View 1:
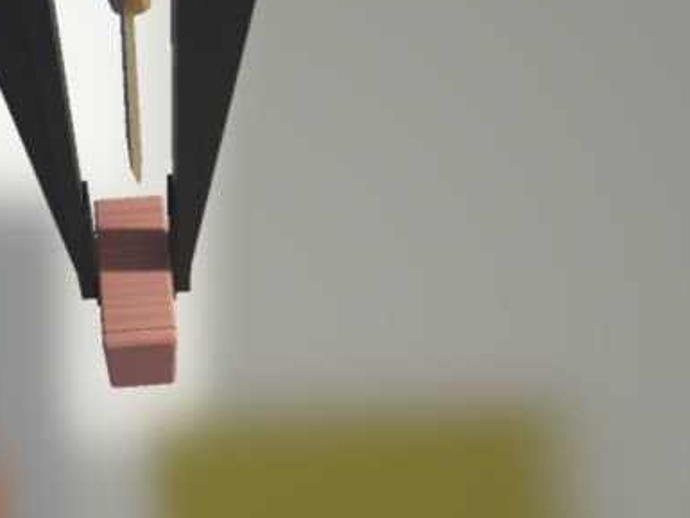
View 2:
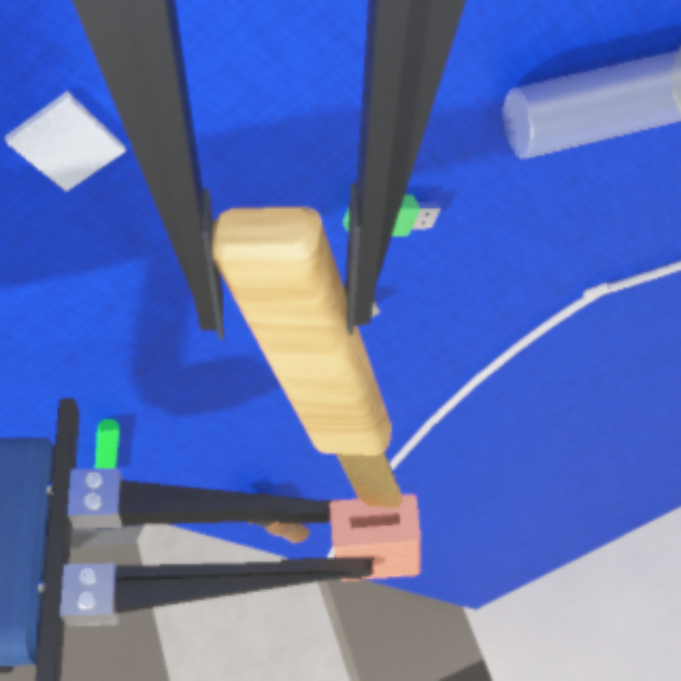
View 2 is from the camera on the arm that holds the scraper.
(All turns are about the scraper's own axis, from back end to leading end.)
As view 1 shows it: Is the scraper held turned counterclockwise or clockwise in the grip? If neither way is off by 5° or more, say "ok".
counterclockwise
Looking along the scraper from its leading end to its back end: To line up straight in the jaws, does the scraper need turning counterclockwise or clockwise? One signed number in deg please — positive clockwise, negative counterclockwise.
11
